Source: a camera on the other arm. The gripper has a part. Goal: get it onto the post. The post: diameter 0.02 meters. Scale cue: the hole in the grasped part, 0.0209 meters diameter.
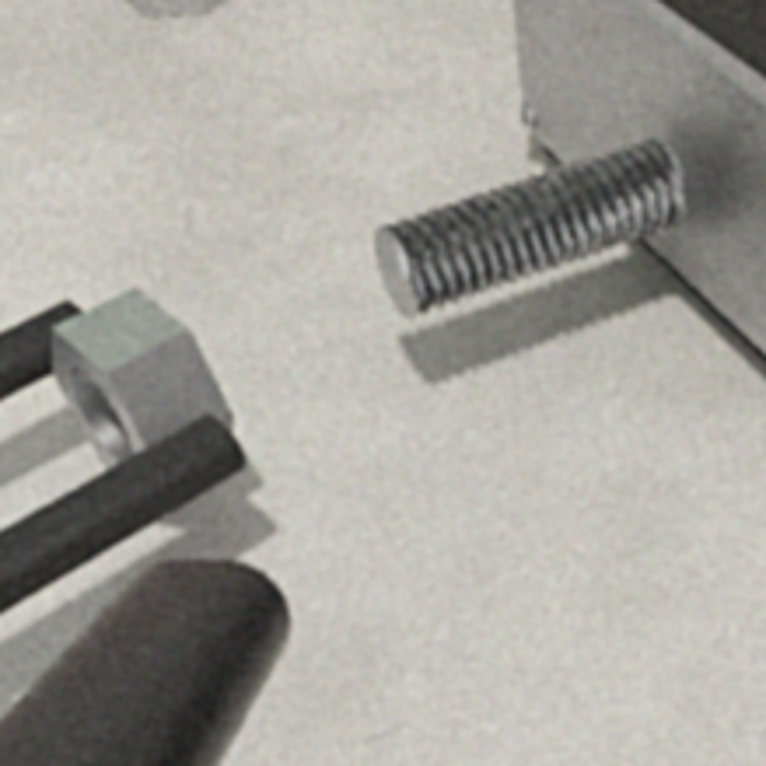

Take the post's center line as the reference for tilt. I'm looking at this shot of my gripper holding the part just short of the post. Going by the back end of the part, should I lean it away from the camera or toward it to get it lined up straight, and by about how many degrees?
Away from the camera, 11.7°
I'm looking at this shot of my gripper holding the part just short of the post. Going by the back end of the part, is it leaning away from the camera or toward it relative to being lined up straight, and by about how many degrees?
Toward the camera, 11.7°
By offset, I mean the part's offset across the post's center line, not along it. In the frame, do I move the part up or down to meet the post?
up
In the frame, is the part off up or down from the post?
down
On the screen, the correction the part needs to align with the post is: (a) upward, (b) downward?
(a) upward
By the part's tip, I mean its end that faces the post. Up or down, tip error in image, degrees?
Up 9.1°
